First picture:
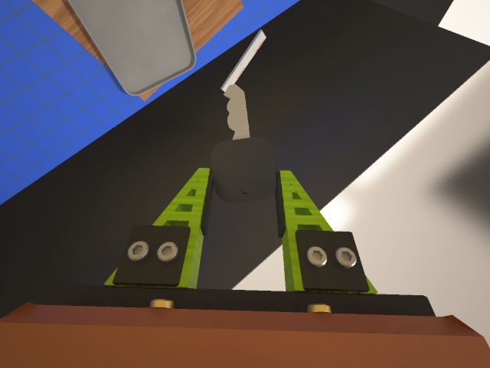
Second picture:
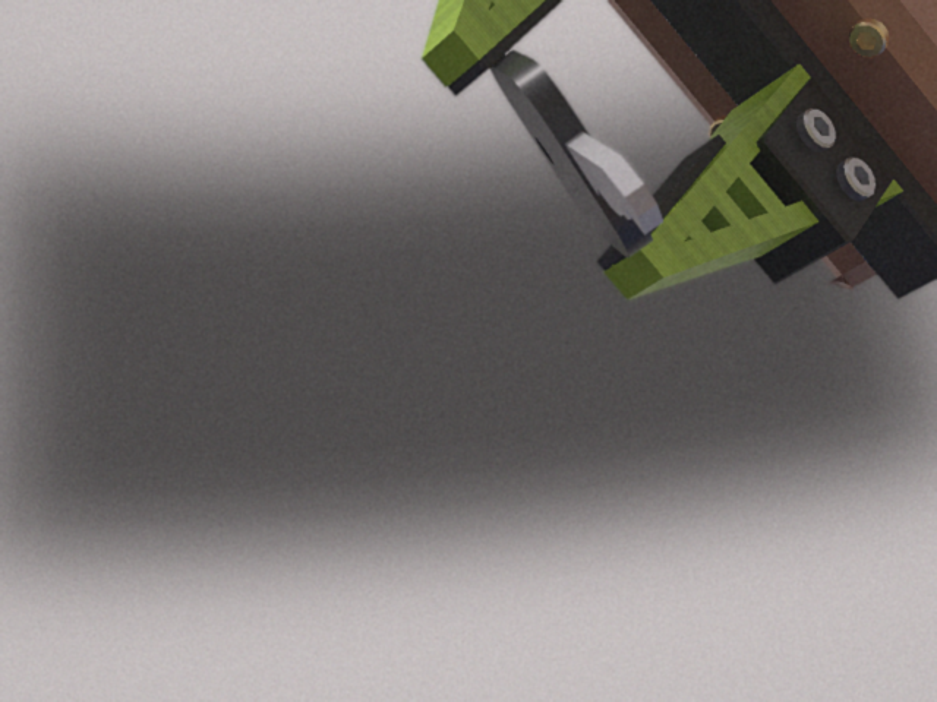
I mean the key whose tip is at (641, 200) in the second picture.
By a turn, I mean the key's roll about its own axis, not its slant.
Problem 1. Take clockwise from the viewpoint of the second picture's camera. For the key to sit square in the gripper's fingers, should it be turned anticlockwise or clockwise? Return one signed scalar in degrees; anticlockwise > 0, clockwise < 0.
+7
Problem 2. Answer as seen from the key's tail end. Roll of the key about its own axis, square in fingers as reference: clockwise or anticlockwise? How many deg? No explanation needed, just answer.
Anticlockwise, 7°
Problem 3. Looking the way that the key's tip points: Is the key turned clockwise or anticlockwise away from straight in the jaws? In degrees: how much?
Anticlockwise, 7°
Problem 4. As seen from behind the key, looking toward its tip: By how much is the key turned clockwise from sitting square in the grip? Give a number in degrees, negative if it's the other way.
-7
